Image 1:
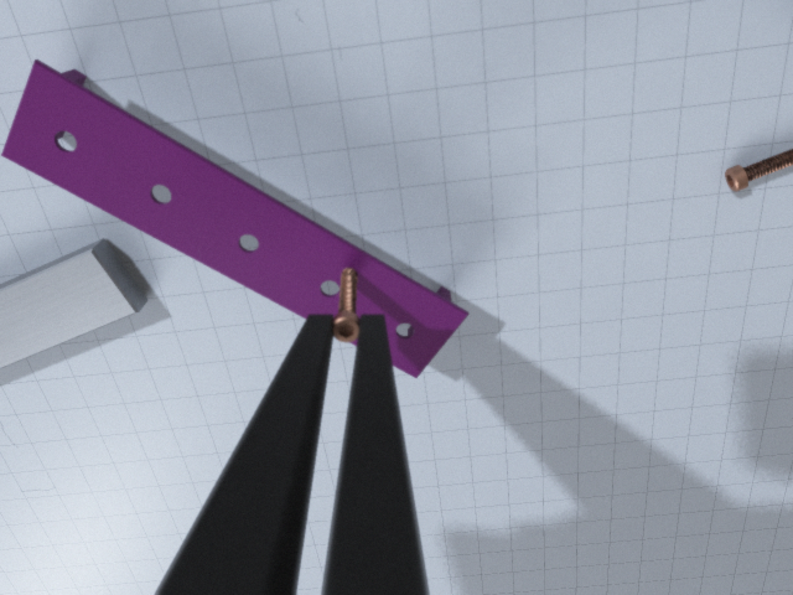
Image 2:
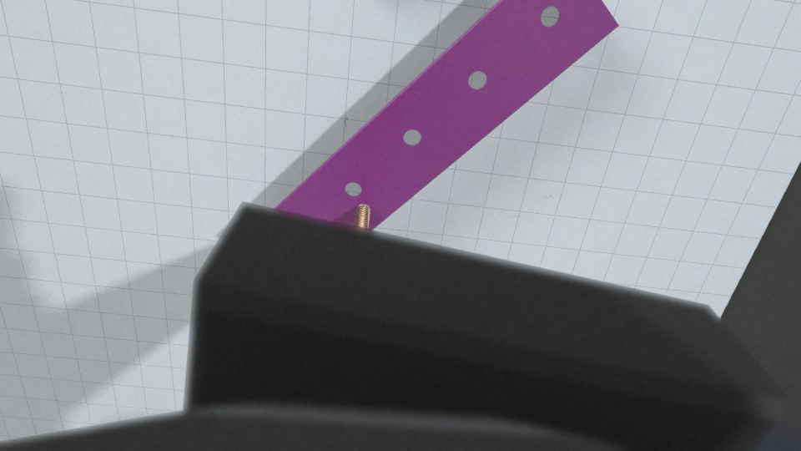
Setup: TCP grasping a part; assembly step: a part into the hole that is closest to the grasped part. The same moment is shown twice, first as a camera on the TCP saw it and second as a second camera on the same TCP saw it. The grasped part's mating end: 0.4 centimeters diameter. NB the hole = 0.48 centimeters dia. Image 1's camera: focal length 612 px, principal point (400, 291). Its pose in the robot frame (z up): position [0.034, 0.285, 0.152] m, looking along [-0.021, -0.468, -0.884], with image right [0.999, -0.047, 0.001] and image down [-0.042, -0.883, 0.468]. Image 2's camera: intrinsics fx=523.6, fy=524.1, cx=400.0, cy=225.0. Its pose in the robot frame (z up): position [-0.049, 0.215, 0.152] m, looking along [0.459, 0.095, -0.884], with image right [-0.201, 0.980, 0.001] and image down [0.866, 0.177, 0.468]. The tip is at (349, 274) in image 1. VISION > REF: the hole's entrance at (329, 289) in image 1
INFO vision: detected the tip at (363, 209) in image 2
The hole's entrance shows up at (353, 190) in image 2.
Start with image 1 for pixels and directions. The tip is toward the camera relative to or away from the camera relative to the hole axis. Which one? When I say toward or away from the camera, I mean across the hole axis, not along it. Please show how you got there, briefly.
Image 1: tip at (349, 274), hole at (329, 289)
Image 2: tip at (363, 209), hole at (353, 190)
Let g be the gap along the axis, d the offset away from image 1's camera, and s the offset to the right in image 1
s ≈ 4.0 mm
In image 1 it looks -4.5 mm out along the axis: 0.48 g + 0.88 d - 0.02 s = -4.5
In image 2 it looks 4.8 mm out along the axis: 0.42 g - 0.22 d + 0.88 s = 4.8
Solving: g = 0.3 mm, d = -5.2 mm
Answer: toward

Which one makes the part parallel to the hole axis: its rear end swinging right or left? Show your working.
Tip at (349, 274)
20 mm back along its center line: (347, 315)
If it were straight, that would be at (342, 315)
The difference has a component of 4.3 px right
At about 4.62 px/mm, that's 4.3 / 4.62 = 0.9 mm
Its rear end leans asin(0.9 / 20) = 3° that way, so its tip points left
Answer: left

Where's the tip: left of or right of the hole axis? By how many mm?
right, 4.0 mm

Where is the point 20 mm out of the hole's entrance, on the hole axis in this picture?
(320, 331)

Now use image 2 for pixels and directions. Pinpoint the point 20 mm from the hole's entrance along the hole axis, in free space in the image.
(346, 223)

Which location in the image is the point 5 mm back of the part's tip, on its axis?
(362, 218)

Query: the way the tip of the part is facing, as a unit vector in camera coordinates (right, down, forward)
[0.01, -0.51, 0.86]

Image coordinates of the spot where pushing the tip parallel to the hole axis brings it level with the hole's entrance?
(363, 209)

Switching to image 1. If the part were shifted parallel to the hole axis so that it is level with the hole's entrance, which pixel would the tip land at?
(349, 274)
